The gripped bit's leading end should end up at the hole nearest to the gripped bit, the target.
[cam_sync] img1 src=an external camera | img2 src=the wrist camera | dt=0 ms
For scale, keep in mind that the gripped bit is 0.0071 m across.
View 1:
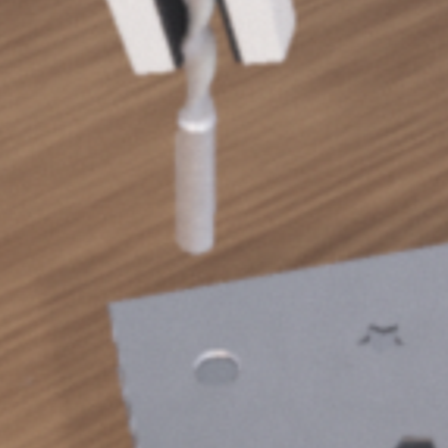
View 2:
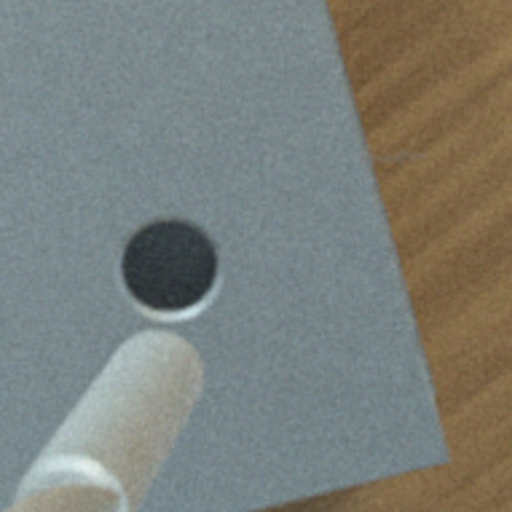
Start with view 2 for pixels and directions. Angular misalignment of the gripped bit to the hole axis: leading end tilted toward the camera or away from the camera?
Away
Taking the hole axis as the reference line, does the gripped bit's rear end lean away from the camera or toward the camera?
Toward
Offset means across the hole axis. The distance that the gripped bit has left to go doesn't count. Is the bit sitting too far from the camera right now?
No
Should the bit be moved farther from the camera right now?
Yes
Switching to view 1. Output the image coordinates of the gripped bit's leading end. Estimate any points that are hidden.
(195, 242)
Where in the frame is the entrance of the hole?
(216, 368)
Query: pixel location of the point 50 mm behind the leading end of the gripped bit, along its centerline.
(197, 64)
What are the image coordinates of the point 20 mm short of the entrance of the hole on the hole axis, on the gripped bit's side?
(208, 300)
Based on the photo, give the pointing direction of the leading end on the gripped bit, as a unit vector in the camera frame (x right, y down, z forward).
[-0.08, 0.64, 0.77]
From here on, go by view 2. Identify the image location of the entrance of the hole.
(168, 269)
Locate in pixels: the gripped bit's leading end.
(158, 374)
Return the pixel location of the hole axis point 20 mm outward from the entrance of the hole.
(160, 333)
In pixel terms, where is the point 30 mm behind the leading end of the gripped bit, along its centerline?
(87, 484)
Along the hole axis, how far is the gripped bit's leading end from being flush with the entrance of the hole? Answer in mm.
38.8 mm
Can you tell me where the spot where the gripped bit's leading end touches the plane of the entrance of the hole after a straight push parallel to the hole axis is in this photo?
(175, 242)
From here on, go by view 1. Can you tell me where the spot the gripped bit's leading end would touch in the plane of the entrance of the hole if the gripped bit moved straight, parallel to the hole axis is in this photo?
(212, 376)
